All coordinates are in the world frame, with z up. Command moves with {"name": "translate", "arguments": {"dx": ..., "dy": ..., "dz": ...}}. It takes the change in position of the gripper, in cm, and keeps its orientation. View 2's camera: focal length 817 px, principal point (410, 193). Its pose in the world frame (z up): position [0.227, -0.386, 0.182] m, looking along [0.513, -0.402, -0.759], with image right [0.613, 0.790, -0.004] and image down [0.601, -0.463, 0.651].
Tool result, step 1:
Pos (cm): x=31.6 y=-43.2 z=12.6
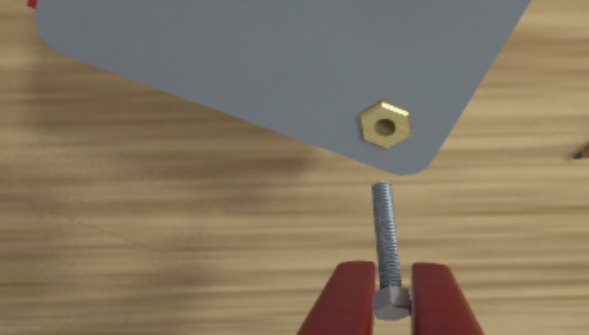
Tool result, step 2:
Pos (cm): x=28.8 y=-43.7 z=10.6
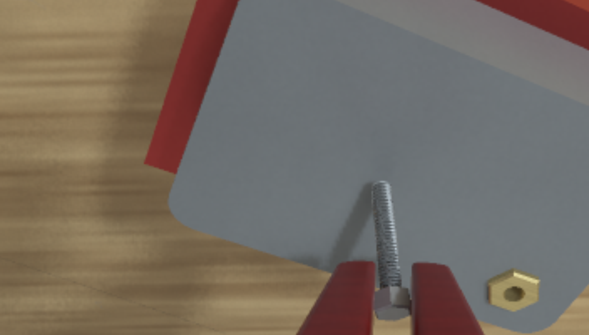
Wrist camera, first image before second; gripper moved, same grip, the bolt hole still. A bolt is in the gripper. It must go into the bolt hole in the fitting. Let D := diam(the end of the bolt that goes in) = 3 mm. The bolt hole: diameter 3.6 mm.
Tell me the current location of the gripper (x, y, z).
x=28.8 y=-43.7 z=10.6
